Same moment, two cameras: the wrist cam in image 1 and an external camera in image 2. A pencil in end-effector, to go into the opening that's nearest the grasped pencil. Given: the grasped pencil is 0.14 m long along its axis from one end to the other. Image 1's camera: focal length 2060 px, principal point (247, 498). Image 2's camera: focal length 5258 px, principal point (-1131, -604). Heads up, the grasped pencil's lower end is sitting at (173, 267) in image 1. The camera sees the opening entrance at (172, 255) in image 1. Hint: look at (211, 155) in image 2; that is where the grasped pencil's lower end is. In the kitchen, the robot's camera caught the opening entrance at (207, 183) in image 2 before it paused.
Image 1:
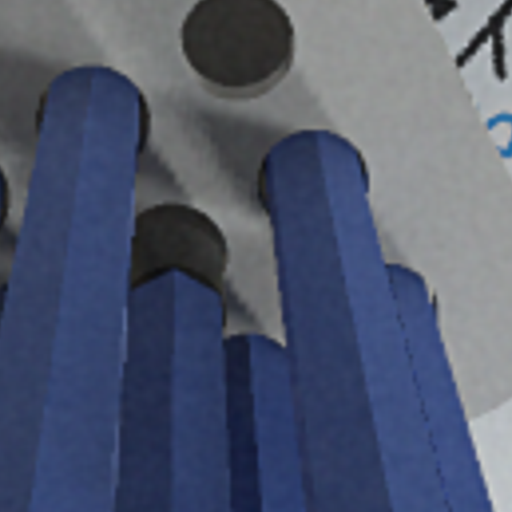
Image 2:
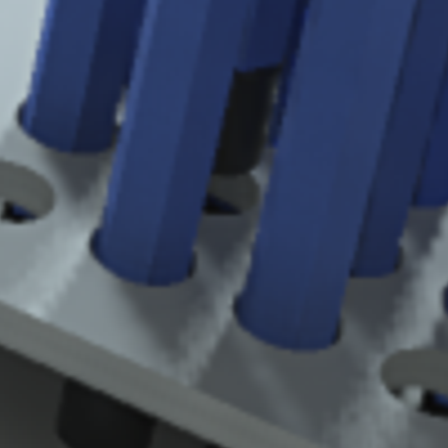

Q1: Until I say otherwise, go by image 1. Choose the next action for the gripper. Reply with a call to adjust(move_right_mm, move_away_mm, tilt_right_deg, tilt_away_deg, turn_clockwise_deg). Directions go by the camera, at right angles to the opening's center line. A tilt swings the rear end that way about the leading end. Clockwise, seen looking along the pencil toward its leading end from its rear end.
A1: adjust(-0.1, 0.1, 0, 0, 0)
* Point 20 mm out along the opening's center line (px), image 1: (171, 330)
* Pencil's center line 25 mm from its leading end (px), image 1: (172, 366)
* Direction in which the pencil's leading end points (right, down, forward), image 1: [-0.03, -0.45, 0.89]
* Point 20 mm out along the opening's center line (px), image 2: (242, 24)
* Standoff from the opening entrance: 4 mm
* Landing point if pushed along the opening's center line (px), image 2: (205, 183)
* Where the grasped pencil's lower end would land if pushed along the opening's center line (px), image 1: (173, 254)
